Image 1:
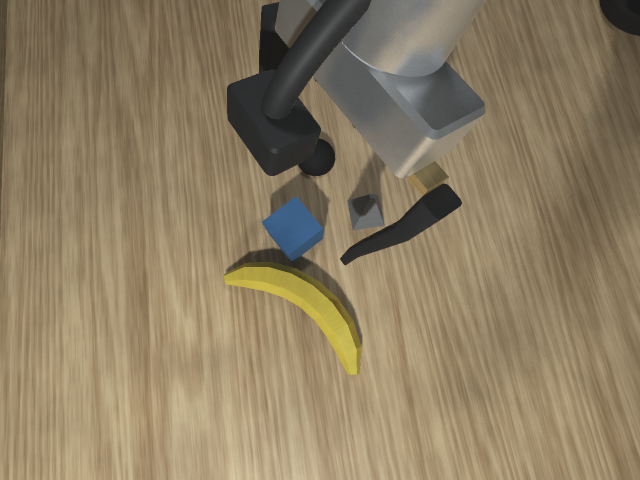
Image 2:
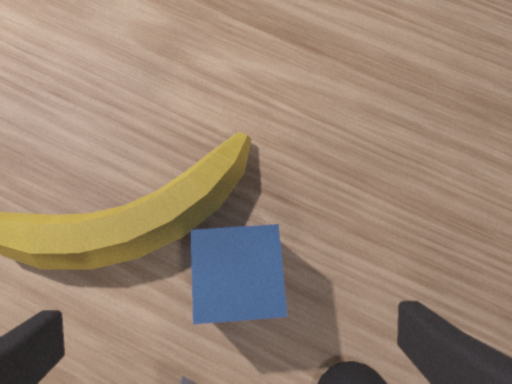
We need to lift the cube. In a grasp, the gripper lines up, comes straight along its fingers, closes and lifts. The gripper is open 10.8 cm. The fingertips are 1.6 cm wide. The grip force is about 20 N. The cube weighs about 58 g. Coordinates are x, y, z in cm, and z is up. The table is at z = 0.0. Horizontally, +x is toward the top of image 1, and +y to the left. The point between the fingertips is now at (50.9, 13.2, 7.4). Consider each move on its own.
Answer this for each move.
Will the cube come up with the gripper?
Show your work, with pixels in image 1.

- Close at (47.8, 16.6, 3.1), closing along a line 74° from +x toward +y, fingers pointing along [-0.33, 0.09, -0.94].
Open fingertips: (218, 233) and (329, 264)
Their height above the table: 3.1 cm
Way in: clear.
The fingers overlap it by 1.3 cm from their tips.
They meet a corner or a slope.
That's too steep for friction to hold.
Answer: No

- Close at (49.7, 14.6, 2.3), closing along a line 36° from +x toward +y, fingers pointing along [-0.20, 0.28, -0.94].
Open fingertips: (263, 188) and (328, 277)
Their height above the table: 2.3 cm
Way in: clear.
The fingers overlap it by 2.1 cm from their tips.
Width at the pads: 3.9 cm
Once gripped, the pads press on it head-on.
Weight: about 58 g
Center of mass: (293, 230)
The pads can hold that.
Answer: Yes

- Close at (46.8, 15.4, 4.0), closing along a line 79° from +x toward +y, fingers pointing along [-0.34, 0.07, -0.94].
Open fingertips: (226, 246) and (344, 270)
Their height above the table: 4.0 cm
Way in: clear.
The fingers overlap it by 0.3 cm from their tips.
They meet a corner or a slope.
That's too steep for friction to hold.
Answer: No

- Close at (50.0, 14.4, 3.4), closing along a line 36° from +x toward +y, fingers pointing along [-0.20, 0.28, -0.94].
Open fingertips: (264, 181) and (331, 271)
Their height above the table: 3.4 cm
Way in: clear.
The fingers overlap it by 1.0 cm from their tips.
Width at the pads: 4.0 cm
Once gripped, the pads press on it head-on.
Weight: about 58 g
Center of mass: (293, 230)
The pads can hold that.
Answer: Yes
